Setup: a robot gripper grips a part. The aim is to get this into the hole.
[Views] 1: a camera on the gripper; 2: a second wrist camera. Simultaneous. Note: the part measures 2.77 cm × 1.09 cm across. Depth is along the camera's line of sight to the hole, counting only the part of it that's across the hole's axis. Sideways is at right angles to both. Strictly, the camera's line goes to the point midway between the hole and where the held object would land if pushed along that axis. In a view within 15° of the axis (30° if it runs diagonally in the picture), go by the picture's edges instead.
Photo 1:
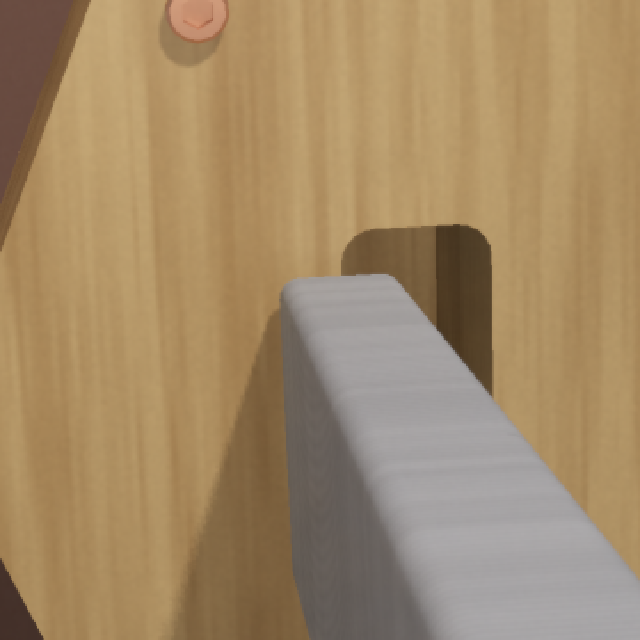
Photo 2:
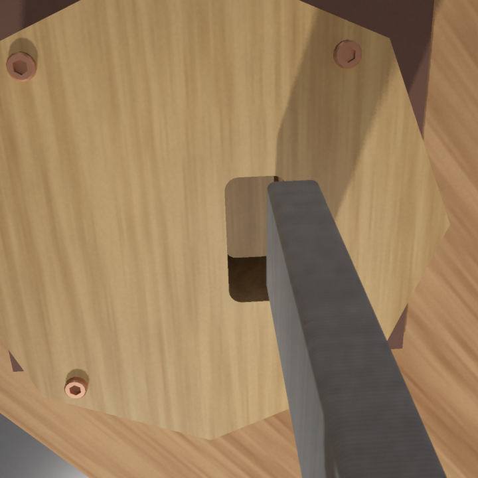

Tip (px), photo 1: (346, 429)
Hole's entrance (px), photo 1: (419, 386)
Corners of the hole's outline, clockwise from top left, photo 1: (340, 230), (491, 222), (494, 536), (348, 545)
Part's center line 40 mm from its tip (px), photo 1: (434, 627)
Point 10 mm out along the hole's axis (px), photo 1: (441, 435)
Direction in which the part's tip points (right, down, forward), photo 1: [-0.04, -0.03, 1.00]
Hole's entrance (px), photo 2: (257, 241)
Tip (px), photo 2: (291, 237)
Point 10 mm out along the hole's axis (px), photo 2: (261, 260)
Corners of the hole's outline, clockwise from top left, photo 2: (224, 178), (287, 175), (287, 299), (229, 303)
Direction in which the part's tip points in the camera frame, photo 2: [-0.06, -0.50, 0.86]
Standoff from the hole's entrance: 4 mm
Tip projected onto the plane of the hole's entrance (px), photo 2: (289, 231)
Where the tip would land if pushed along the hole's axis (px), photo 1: (340, 412)
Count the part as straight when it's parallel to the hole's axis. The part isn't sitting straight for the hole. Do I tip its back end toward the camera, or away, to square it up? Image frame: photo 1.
Away
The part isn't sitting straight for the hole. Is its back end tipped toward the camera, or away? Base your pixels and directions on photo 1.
Toward
